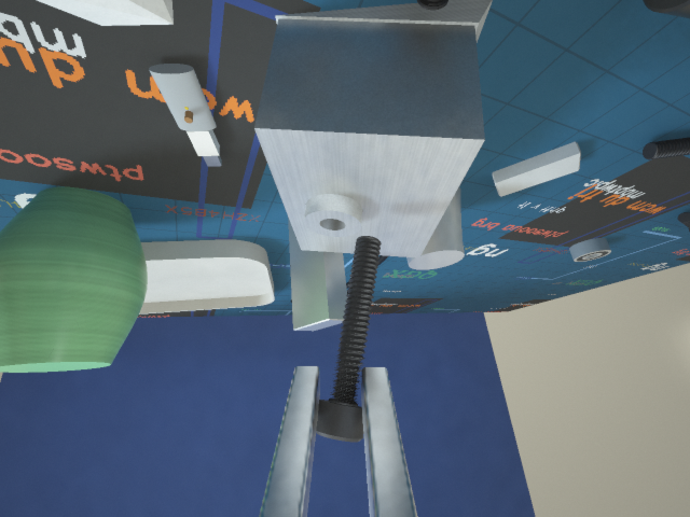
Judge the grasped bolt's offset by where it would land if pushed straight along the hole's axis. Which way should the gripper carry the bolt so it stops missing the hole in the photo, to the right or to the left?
It should carry it to the left.
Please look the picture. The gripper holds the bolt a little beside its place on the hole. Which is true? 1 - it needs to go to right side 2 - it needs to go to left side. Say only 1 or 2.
2
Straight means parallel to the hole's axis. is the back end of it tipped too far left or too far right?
left
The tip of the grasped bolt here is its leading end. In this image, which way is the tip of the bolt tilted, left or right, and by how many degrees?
Right, 5 degrees
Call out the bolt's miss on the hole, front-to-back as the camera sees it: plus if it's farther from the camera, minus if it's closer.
-1.8 mm
